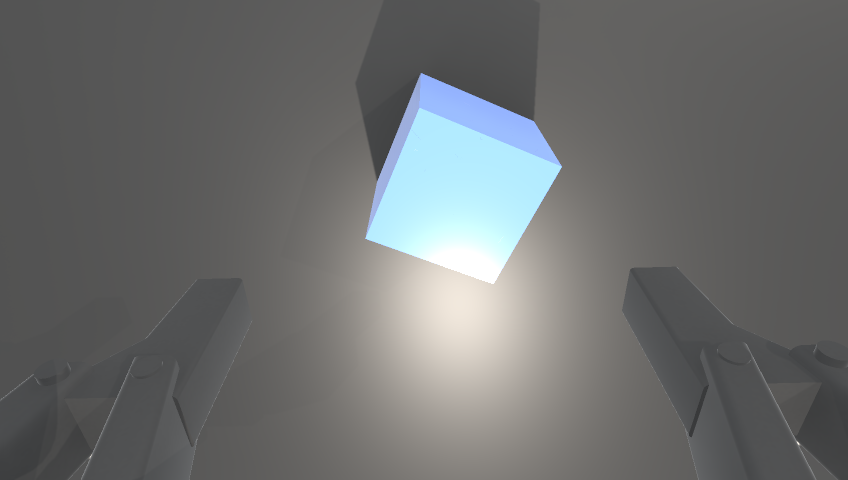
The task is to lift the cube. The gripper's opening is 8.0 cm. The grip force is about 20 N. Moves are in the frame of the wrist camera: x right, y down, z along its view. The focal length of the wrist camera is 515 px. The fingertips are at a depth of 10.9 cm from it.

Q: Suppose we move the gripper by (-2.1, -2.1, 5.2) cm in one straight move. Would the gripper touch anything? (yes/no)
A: yes

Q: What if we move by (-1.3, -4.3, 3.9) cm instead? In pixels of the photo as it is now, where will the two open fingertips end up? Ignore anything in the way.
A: (249, 137) and (526, 128)

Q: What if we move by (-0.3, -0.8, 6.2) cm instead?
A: (301, 256) and (541, 249)

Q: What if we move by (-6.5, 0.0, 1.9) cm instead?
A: (12, 291) and (331, 283)
